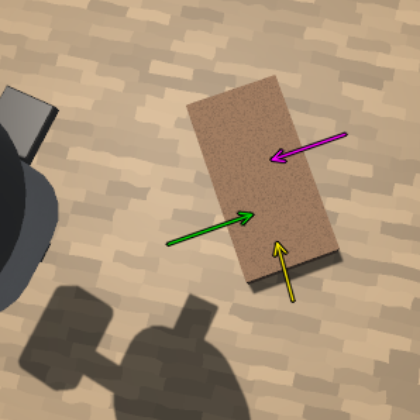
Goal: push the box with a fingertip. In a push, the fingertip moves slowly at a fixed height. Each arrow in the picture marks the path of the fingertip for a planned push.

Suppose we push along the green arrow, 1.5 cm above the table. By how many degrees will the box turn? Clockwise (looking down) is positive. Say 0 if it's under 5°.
-17
